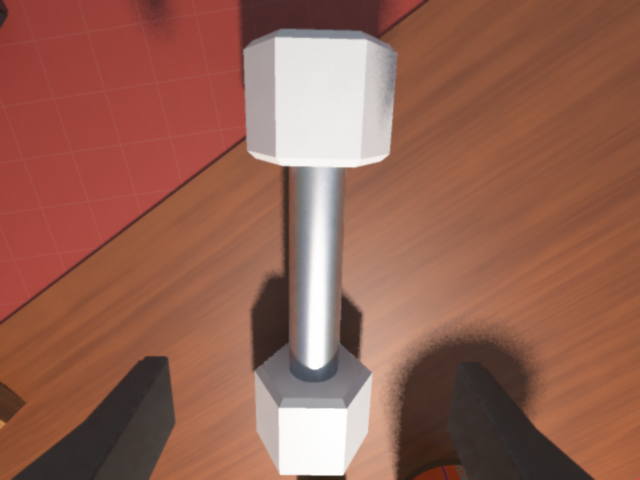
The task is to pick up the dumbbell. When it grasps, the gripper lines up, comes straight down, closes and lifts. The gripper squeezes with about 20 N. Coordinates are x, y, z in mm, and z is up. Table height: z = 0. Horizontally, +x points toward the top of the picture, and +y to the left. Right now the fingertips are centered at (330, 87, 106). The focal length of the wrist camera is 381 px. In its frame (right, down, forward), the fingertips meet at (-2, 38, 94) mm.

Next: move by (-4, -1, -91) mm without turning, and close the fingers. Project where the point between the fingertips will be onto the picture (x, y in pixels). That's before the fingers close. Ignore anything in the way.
(317, 269)

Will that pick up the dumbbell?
Yes

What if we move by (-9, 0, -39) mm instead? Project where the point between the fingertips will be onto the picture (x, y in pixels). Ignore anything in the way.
(314, 336)

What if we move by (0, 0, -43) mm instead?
(314, 308)

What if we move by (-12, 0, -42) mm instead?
(314, 339)

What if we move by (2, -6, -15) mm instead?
(335, 351)

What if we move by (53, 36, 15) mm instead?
(95, 194)

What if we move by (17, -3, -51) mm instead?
(322, 256)

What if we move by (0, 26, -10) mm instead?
(217, 369)
